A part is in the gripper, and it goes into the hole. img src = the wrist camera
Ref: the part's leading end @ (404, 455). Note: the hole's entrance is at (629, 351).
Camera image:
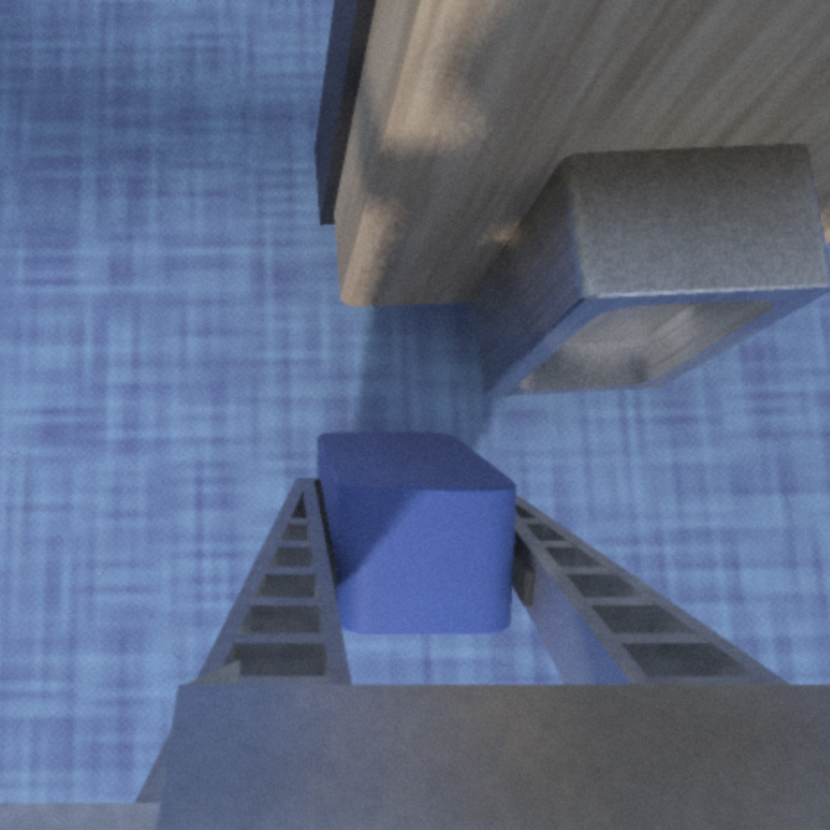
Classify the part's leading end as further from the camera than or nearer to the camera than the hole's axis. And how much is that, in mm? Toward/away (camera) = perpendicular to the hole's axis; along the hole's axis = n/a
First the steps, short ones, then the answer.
Leading end at (404, 455), hole at (629, 351)
Gap along the axis ≈ 15.8 mm
Pushed straight in, it lands at (396, 359)
Its miss has a component of 20.0 px nearer to the camera
Scale that way ≈ 1.53 px/mm
Offset = 20.0 / 1.53 = 13.1 mm
Answer: 13.1 mm nearer
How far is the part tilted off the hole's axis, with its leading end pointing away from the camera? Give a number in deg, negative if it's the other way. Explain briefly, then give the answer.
If it were straight, the part would be seen about 81° from end-on
It's seen about 100° from end-on
Its back end leans 100 - 81 = 19° further from the camera, so its leading end points nearer to the camera
Answer: -19
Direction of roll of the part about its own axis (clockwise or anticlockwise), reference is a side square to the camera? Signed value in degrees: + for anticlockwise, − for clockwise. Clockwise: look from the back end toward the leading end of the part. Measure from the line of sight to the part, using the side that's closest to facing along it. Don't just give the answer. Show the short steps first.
Across its leading end, its midline runs from (328, 455) to (479, 455)
Square to the camera, that would run from (328, 452) to (481, 457)
So it's rolled about 9° clockwise
Answer: -9
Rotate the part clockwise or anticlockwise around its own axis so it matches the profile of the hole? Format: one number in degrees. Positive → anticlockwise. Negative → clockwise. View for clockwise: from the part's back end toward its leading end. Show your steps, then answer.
Across its leading end, its midline runs from (328, 455) to (479, 455)
Matched to the hole, that would run from (328, 455) to (479, 455)
So it's rolled about 0°
Answer: 0
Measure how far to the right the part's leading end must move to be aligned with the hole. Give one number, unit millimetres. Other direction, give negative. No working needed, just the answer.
36.9
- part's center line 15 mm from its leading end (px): (401, 546)
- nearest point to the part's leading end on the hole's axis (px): (641, 445)
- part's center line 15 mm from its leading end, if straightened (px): (411, 549)
